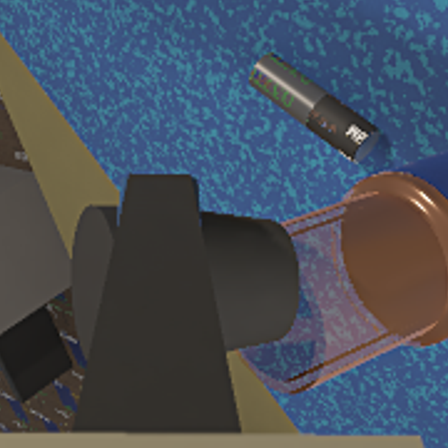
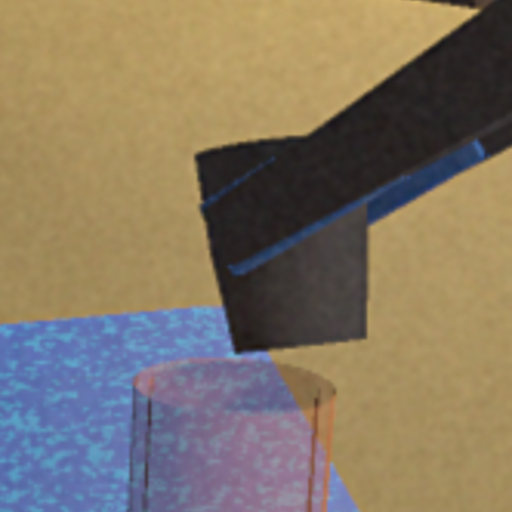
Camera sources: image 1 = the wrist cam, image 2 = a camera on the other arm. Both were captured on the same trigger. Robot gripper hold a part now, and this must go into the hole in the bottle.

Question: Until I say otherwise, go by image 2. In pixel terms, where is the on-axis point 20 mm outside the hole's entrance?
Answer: (242, 278)

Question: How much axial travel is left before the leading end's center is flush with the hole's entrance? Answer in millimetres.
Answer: 5 mm

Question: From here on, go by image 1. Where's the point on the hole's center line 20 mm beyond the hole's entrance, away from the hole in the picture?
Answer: (194, 345)

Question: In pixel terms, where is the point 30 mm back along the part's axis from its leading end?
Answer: (132, 286)

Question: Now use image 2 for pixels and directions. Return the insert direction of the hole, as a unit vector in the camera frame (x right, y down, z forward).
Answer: [-0.08, 0.97, 0.21]

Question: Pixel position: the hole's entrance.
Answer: (235, 384)

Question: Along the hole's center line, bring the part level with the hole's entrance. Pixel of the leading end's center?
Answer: (298, 374)

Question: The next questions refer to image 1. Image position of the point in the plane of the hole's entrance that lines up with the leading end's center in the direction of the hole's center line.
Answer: (289, 272)

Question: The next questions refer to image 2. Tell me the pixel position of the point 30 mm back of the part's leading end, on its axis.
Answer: (283, 189)

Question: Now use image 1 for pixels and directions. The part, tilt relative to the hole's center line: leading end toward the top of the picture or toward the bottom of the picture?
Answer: Down

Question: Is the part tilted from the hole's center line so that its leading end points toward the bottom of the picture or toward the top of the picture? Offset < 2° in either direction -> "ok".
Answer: Down

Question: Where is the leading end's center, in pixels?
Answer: (270, 280)

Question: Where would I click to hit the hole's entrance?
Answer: (266, 315)

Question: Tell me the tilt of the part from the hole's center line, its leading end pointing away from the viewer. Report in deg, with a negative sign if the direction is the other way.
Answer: -7

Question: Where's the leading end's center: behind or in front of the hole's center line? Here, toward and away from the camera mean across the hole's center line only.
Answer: In front

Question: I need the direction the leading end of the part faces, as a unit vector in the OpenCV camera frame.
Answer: [0.92, -0.05, 0.38]

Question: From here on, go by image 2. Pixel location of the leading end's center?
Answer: (300, 346)
